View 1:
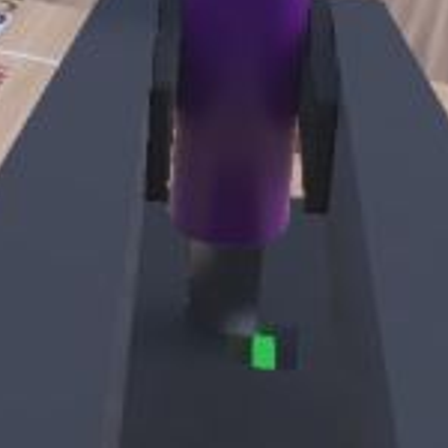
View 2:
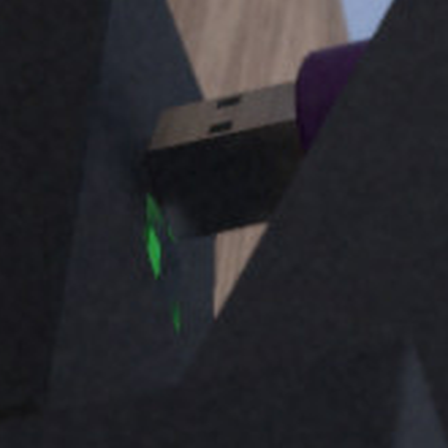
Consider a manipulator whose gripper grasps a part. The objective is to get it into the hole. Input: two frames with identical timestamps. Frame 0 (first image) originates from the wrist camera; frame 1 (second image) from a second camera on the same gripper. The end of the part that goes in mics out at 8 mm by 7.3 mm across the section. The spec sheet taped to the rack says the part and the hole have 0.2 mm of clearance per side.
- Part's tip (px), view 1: [220, 309]
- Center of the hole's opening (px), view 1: [264, 345]
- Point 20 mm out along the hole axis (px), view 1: [277, 165]
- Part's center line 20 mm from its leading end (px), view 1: [233, 148]
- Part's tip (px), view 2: [167, 171]
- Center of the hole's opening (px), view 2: [163, 256]
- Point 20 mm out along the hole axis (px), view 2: [423, 172]
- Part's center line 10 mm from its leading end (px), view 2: [295, 143]
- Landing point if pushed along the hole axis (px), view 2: [144, 179]
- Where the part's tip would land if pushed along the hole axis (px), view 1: [219, 324]
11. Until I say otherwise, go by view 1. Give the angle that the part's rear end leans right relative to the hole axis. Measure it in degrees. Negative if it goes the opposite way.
1
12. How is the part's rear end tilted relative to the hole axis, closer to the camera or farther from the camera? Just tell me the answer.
Closer
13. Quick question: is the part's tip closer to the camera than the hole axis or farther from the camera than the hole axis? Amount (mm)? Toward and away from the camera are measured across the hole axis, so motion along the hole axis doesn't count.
3.2 mm farther
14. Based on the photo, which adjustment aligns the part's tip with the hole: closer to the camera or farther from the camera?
Closer
